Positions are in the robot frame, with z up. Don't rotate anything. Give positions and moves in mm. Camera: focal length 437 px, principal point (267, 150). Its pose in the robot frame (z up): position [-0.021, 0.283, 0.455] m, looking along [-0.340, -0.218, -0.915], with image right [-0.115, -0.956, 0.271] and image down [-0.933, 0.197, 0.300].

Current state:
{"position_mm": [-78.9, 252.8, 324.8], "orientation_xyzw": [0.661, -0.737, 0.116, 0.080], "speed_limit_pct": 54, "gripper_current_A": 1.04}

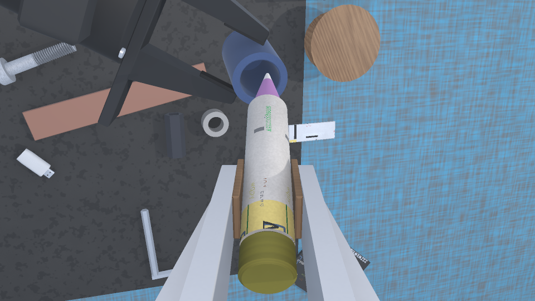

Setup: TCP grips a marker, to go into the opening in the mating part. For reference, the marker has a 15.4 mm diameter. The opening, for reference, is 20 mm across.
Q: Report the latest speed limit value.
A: 54%
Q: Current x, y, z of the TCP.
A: [-78.9, 252.8, 324.8]
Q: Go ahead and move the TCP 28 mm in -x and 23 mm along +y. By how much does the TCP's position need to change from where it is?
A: [-28.0, 23.0, 0.0]
